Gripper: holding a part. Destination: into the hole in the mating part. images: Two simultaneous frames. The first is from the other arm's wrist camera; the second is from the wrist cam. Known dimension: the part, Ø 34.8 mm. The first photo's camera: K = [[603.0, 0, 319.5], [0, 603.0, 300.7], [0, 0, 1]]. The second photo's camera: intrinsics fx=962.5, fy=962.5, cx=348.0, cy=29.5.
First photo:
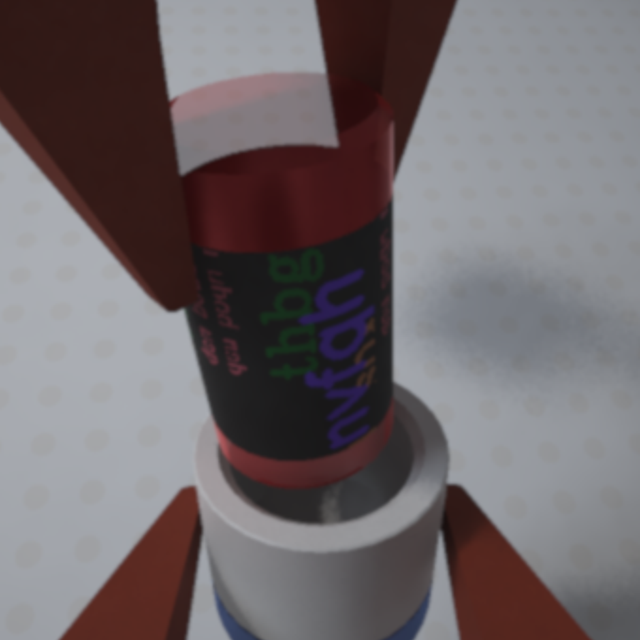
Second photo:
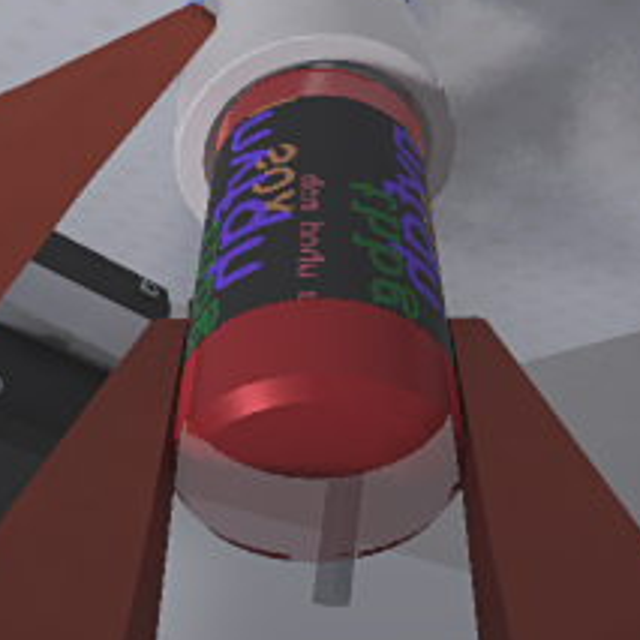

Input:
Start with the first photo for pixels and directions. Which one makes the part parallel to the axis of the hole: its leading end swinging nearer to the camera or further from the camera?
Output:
Nearer
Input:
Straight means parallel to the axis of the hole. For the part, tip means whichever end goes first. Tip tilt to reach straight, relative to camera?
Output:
6° toward the camera.
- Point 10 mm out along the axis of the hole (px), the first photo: [320, 401]
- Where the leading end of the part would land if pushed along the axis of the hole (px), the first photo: [305, 429]
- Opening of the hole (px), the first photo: [321, 440]
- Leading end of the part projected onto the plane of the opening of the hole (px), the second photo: [318, 137]
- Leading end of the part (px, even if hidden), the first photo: [305, 421]
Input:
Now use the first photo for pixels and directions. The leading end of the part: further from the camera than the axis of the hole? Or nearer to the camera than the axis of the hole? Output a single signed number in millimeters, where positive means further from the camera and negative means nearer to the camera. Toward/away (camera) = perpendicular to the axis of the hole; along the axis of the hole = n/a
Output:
3
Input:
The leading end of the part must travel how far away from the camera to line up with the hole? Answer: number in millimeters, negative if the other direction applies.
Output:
-3
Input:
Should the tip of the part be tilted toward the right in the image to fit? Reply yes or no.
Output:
no
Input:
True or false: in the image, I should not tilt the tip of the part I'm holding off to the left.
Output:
False
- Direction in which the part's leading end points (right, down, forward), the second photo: [-0.02, -0.52, 0.85]
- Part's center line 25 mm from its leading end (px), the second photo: [319, 250]
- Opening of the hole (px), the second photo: [319, 157]
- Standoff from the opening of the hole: 2 mm
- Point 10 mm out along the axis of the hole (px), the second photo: [326, 193]
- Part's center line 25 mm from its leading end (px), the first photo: [293, 323]
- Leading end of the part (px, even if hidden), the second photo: [319, 145]
